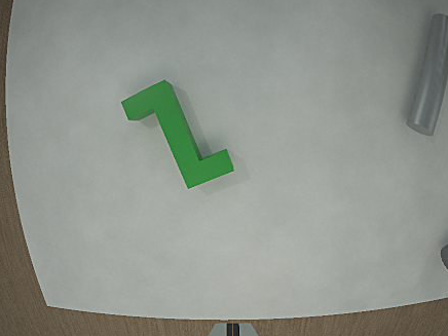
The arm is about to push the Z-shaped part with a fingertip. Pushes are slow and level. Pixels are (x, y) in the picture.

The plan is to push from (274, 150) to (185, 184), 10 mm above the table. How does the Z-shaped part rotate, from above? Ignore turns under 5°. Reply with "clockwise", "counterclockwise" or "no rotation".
clockwise
